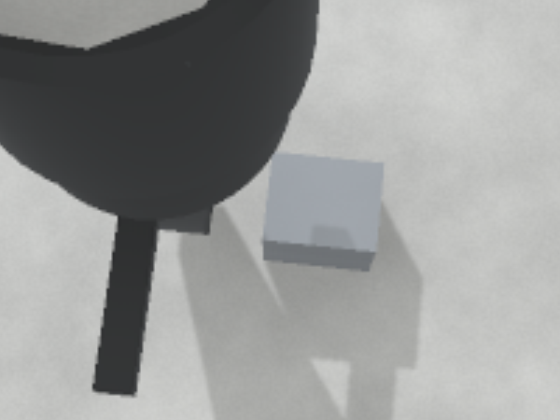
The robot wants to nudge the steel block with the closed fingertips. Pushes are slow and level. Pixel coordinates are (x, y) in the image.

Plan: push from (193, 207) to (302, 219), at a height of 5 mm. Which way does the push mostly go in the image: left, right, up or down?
right

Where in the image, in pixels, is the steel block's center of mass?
(322, 213)

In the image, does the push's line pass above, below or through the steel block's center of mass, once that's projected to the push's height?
Through it

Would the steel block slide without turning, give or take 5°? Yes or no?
Yes
